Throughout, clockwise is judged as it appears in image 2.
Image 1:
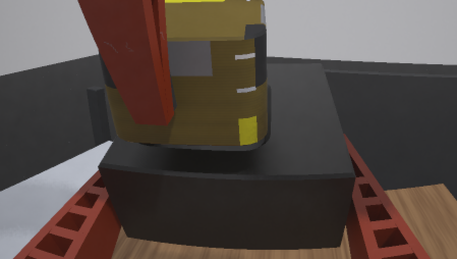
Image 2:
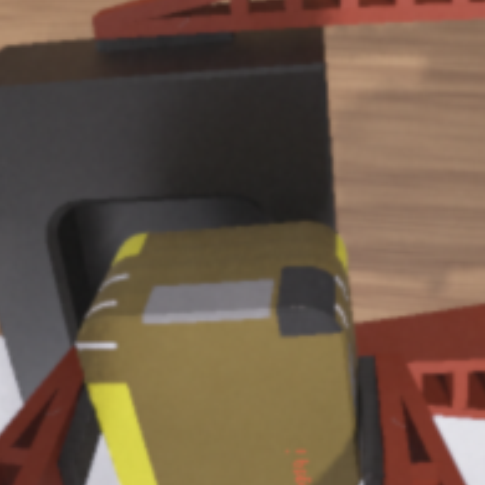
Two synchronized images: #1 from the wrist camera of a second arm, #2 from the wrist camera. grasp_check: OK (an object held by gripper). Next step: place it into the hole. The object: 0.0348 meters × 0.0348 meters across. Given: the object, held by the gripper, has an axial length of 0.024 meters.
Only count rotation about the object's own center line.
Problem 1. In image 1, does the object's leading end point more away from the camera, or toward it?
Away

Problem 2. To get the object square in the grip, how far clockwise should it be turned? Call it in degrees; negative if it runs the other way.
6
